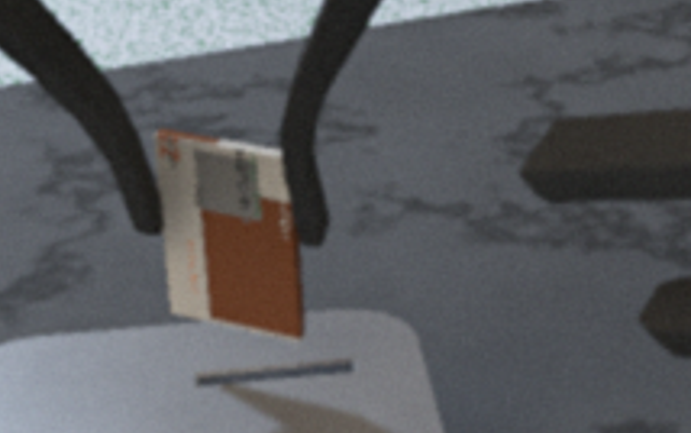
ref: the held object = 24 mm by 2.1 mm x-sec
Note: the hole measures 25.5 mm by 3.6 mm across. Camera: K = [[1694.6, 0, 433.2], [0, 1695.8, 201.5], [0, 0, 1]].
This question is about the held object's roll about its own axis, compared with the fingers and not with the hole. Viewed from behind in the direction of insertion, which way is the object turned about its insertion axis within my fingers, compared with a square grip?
Clockwise
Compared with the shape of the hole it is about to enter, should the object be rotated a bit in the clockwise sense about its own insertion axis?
No
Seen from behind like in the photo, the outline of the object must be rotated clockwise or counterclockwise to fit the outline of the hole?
counterclockwise
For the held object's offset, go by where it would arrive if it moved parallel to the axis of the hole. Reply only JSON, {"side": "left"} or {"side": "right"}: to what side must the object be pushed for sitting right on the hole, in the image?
{"side": "right"}
